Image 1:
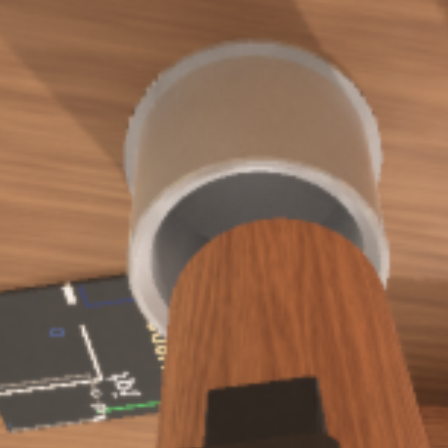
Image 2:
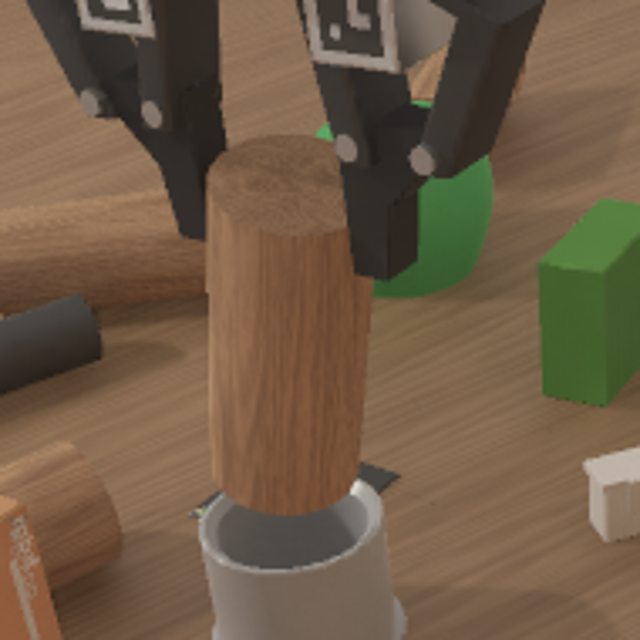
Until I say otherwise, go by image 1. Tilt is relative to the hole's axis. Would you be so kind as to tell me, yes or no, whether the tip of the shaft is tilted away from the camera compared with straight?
Yes
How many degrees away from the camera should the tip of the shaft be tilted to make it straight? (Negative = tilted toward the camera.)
-13°
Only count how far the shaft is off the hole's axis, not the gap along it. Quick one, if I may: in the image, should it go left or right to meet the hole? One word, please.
left
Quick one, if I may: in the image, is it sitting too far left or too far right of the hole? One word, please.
right
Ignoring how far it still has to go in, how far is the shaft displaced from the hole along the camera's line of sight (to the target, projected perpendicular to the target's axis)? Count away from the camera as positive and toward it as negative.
-3.7 mm
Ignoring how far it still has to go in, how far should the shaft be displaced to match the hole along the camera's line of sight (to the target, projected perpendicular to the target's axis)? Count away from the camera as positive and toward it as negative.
+3.7 mm
